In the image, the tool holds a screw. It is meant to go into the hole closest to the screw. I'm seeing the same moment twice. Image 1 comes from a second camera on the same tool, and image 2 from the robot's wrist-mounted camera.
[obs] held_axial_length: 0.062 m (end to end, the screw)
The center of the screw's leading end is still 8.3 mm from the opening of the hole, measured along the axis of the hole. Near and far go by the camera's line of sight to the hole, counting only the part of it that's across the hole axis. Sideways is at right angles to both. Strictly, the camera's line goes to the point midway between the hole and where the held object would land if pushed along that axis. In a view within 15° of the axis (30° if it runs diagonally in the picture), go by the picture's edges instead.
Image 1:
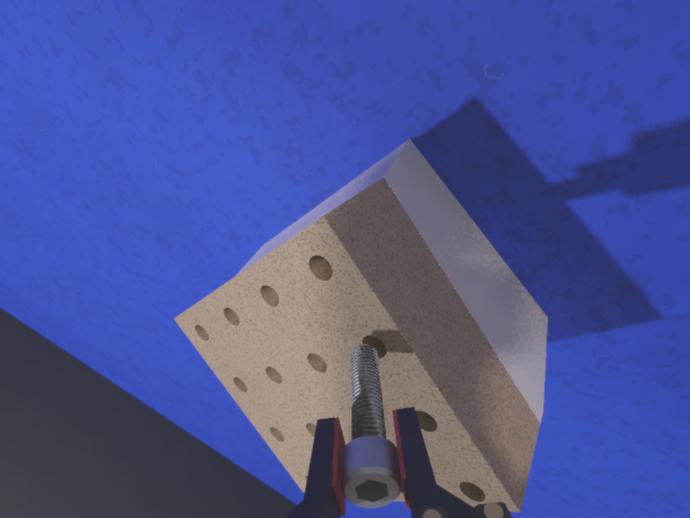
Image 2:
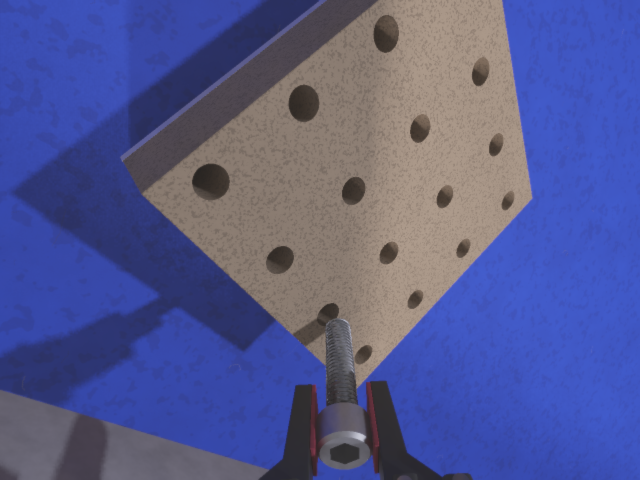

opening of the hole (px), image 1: x=374, y=346
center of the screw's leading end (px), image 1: x=364, y=354
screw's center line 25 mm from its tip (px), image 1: x=366, y=397
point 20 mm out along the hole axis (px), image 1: x=351, y=376
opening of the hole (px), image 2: x=328, y=314
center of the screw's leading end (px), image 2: x=337, y=327
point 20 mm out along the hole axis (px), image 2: x=352, y=337
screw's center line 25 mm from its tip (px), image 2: x=340, y=367
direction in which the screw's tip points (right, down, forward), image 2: [-0.01, -0.44, 0.90]
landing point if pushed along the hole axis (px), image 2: x=328, y=318
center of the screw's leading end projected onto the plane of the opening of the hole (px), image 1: x=373, y=343

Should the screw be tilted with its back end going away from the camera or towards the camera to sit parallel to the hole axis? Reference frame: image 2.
away

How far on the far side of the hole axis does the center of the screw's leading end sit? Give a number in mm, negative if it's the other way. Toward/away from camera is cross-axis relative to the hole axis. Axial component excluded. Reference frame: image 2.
2

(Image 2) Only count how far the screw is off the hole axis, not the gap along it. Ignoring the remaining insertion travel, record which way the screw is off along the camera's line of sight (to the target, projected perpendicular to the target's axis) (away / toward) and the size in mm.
Away, 2 mm

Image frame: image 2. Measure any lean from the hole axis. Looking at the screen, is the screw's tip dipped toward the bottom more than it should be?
No
